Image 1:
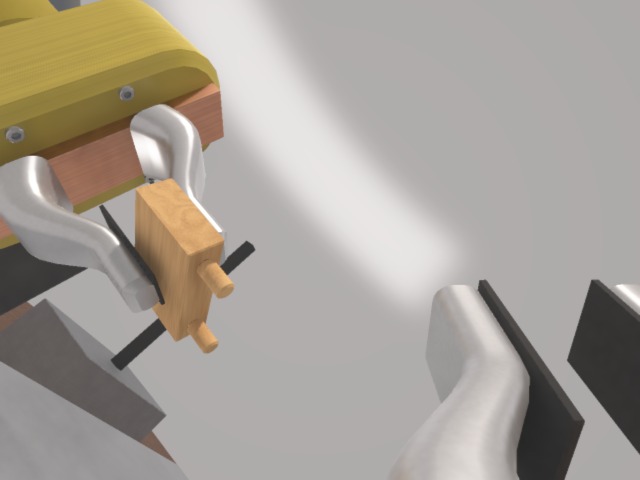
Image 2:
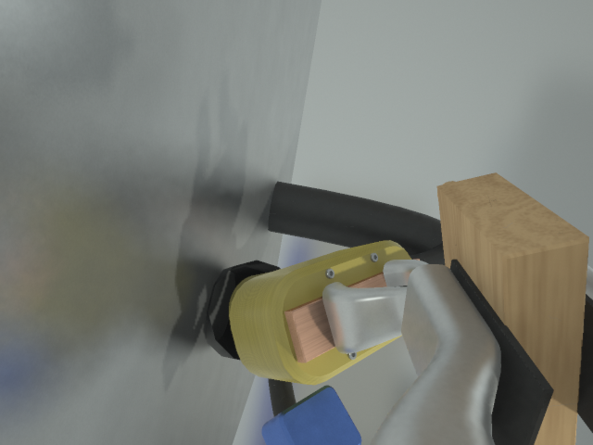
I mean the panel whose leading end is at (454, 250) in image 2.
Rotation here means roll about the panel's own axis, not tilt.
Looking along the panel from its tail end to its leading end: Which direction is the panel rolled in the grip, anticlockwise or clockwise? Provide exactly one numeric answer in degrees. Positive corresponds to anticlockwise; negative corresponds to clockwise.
+14
